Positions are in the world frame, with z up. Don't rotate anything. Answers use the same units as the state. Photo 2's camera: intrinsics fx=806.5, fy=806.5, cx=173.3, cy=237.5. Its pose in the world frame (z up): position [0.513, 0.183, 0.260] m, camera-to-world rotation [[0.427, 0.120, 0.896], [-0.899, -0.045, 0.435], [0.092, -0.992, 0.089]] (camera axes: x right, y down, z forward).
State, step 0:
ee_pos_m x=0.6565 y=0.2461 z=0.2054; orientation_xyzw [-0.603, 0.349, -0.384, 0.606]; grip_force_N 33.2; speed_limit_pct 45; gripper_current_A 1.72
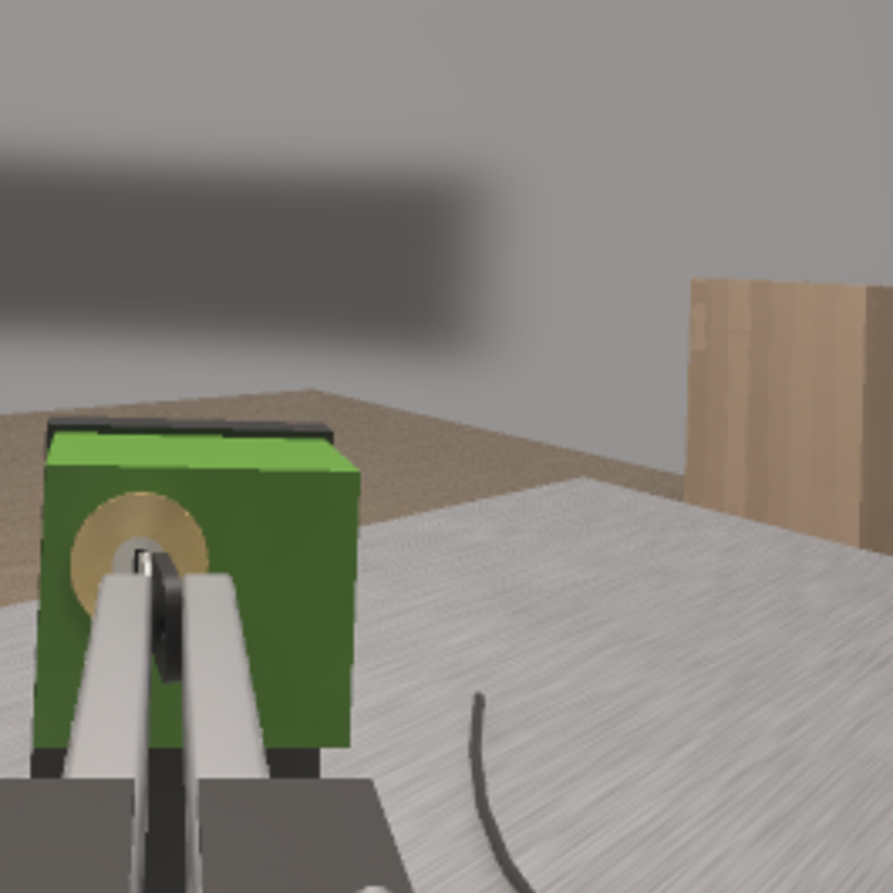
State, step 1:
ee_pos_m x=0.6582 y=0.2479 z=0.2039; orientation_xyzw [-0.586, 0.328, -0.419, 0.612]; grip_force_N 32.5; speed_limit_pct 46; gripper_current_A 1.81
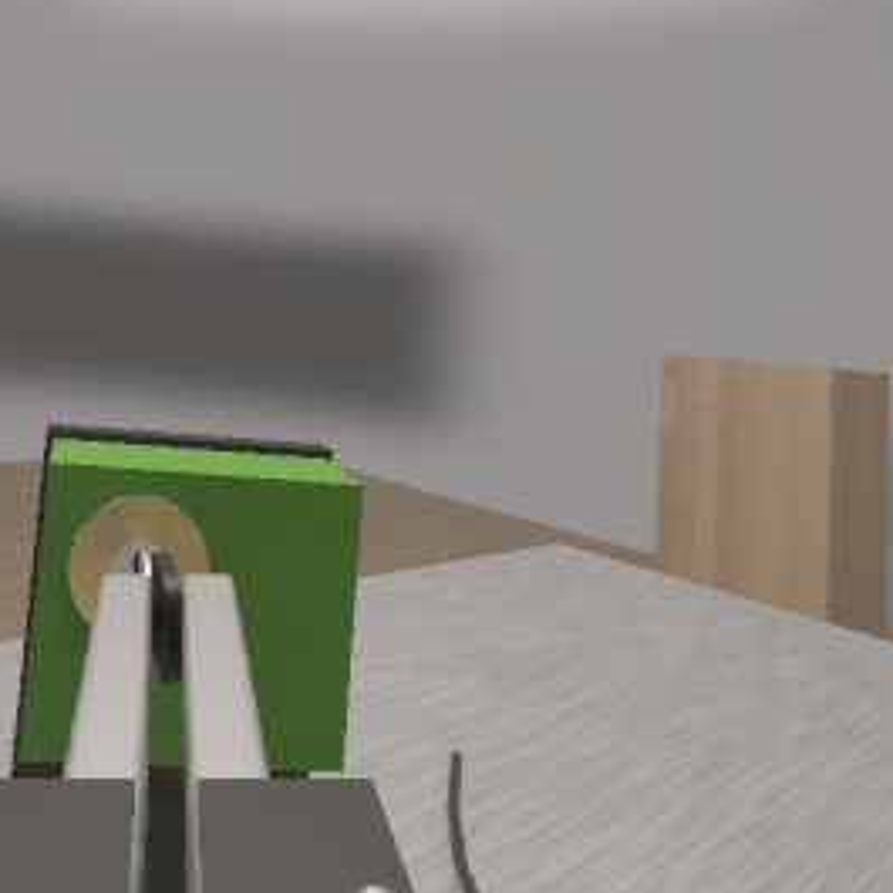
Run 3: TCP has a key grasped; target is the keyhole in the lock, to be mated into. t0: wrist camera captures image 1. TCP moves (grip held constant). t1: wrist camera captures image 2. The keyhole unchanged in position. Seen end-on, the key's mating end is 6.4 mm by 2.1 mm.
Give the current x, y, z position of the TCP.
x=0.6582 y=0.2479 z=0.2039
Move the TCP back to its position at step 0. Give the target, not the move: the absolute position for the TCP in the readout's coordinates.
x=0.6565 y=0.2461 z=0.2054
